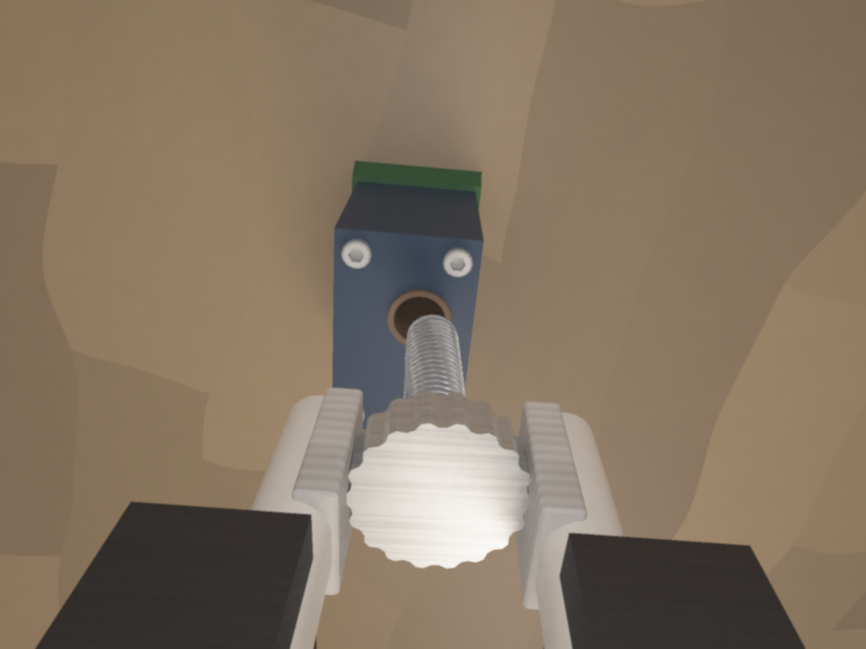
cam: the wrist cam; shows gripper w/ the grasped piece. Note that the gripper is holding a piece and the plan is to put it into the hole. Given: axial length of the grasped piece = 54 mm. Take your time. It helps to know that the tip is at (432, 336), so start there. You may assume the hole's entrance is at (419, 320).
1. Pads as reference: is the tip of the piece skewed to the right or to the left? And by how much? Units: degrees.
3° left

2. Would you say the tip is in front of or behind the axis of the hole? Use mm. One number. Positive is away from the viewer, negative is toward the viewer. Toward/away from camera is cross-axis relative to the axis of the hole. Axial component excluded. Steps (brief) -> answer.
Tip at (432, 336), hole at (419, 320)
Gap along the axis ≈ 9.6 mm
Pushed straight in, it lands at (432, 318)
Its miss has a component of 3.1 px toward the viewer
Scale that way ≈ 3.64 px/mm
Offset = 3.1 / 3.64 = 0.9 mm
Answer: -0.9

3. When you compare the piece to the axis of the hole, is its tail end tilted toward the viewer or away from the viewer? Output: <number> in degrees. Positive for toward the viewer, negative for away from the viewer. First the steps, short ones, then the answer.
Tip at (432, 336)
50 mm back along its center line: (438, 482)
If it were straight, that would be at (426, 485)
The difference has a component of 3.9 px toward the viewer
At about 4.86 px/mm, that's 3.9 / 4.86 = 0.8 mm
Its tail end leans asin(0.8 / 50) = 1° that way, so its tip points away from the viewer
Answer: 1

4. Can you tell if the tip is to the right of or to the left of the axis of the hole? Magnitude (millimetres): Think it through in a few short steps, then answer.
Tip at (432, 336), hole at (419, 320)
Gap along the axis ≈ 9.6 mm
Pushed straight in, it lands at (432, 318)
Its miss has a component of 13.2 px to the right
Scale that way ≈ 4.08 px/mm
Offset = 13.2 / 4.08 = 3.2 mm
Answer: 3.2 mm right

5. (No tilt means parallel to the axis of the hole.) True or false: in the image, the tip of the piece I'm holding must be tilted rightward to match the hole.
True

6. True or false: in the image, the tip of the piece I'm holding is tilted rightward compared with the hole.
False

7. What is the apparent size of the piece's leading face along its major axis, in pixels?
50

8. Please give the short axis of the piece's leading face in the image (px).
44

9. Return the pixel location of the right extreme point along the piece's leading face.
(456, 337)

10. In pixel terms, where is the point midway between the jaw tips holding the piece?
(439, 441)

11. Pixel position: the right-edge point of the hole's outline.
(445, 321)

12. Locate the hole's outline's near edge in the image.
(420, 296)

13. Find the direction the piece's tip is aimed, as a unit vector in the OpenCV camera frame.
[-0.02, -0.44, 0.90]

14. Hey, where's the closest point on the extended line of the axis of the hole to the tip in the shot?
(418, 339)
